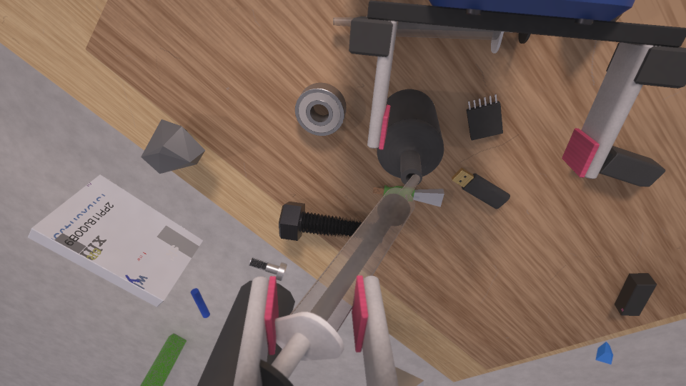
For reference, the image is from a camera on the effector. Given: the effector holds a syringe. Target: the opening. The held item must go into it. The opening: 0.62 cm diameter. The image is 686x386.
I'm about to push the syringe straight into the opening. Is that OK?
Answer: No. Swing the syringe's rear end 21.0 deg to the right and 5.7 deg further from the camera, pivoting on its tip. Move the syringe 2 mm to the left and 8 mm further from the camera. Then guide it straight in.
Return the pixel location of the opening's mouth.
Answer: (411, 177)
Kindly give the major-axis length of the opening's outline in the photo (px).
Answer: 11 px
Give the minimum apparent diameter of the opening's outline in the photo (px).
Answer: 9 px
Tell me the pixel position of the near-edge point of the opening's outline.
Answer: (411, 173)
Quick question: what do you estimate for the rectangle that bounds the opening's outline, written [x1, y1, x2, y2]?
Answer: [405, 173, 417, 182]
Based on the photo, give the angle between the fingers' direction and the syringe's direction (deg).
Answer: 32.8 deg
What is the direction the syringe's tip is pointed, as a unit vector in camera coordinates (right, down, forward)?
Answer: [0.48, -0.50, 0.72]
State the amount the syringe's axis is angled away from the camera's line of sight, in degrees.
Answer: 34.3 deg
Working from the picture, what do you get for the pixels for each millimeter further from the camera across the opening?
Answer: 1.5
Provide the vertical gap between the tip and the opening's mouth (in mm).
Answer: 12 mm
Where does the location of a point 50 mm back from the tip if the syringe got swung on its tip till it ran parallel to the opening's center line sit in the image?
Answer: (421, 249)
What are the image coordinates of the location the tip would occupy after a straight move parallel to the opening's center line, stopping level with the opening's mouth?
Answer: (415, 165)
